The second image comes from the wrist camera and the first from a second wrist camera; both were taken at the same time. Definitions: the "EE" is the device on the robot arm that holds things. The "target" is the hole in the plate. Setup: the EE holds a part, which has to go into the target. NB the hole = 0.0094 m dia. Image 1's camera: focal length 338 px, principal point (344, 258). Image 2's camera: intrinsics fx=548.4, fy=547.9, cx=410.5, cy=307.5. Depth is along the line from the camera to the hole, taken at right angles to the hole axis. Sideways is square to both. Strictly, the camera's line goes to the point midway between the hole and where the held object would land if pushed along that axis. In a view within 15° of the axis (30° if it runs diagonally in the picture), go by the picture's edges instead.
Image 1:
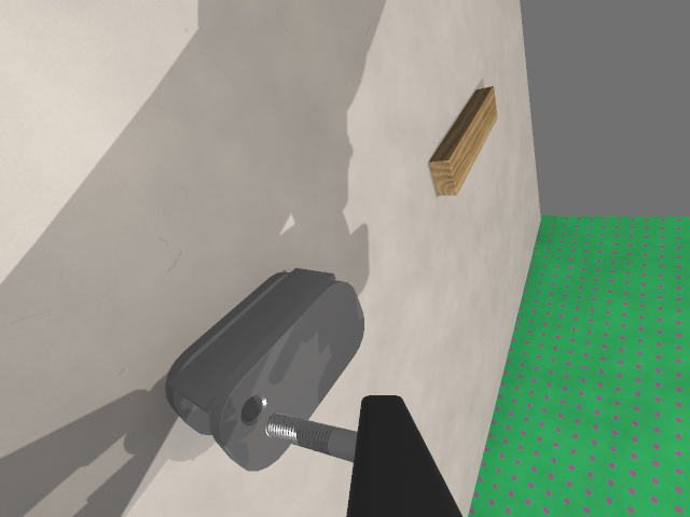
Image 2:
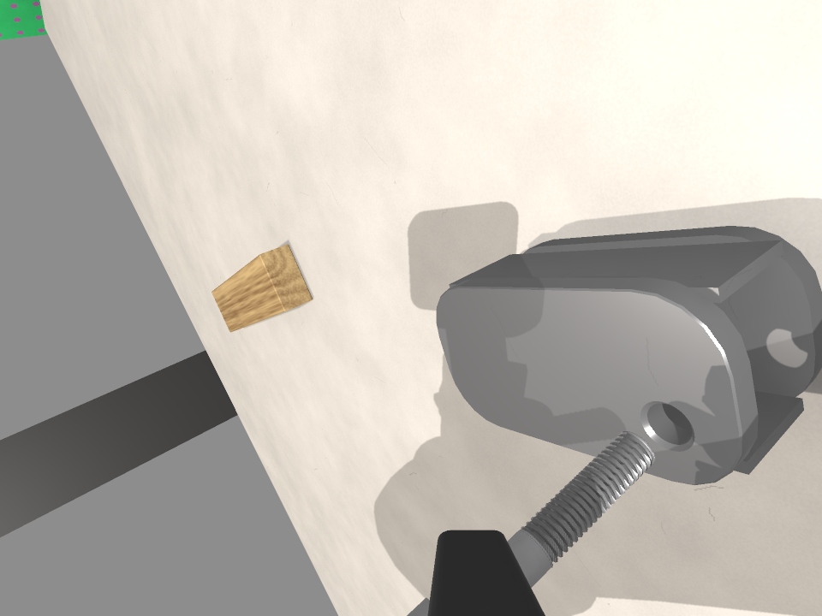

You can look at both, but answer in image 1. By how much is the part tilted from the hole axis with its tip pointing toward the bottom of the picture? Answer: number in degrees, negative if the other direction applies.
+9
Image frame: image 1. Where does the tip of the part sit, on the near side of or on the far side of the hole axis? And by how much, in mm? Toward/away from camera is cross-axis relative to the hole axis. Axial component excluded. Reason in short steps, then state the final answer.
Image 1: tip at (273, 424), hole at (254, 409)
Image 2: tip at (637, 446), hole at (666, 426)
Let g be the gap along the axis, d the offset away from image 1's camera, and s the offset downward in image 1
s ≈ 1.0 mm
In image 1 it looks 8.6 mm out along the axis: 0.72 g + 0.7 d = 8.6
In image 2 it looks 6.5 mm out along the axis: 0.72 g - 0.36 d - 0.6 s = 6.5
Solving: g = 10.6 mm, d = 1.4 mm
=> far side, 1.4 mm
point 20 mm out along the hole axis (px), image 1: (291, 431)
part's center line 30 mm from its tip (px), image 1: (340, 442)
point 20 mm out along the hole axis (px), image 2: (608, 479)
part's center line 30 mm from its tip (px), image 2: (528, 554)
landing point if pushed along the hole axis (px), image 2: (667, 419)
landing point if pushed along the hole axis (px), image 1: (254, 413)
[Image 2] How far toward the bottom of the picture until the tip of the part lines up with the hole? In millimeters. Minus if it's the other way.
+0.7
